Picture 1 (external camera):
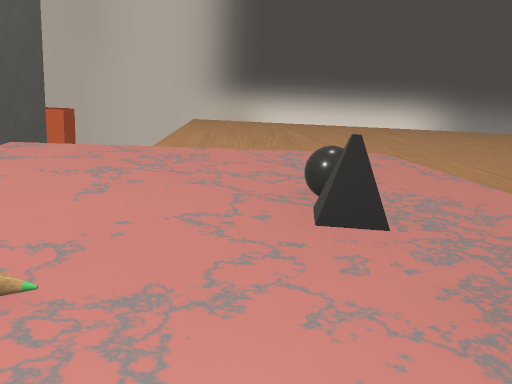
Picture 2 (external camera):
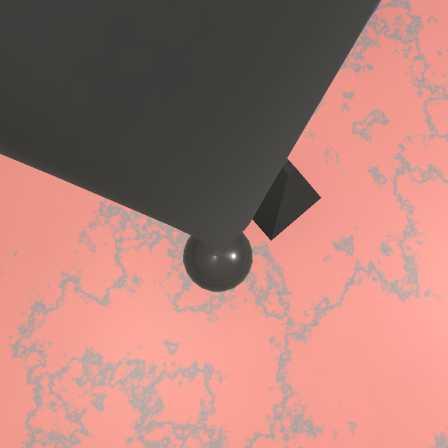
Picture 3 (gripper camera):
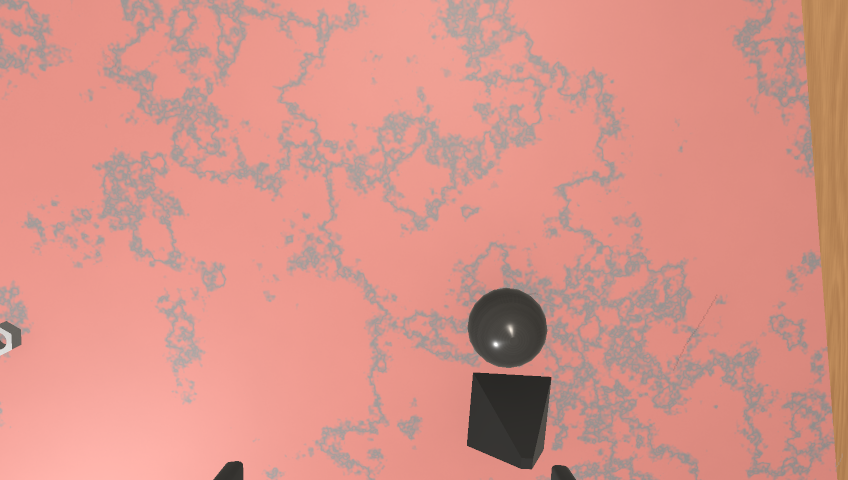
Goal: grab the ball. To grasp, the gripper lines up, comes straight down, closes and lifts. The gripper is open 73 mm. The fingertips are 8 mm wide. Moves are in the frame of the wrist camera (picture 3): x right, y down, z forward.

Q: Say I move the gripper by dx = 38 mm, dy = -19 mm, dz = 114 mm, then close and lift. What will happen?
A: It's held firmly, and lifts cleanly.

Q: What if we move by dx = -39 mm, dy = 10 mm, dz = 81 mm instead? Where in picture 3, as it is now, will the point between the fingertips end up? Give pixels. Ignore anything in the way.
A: [303, 415]
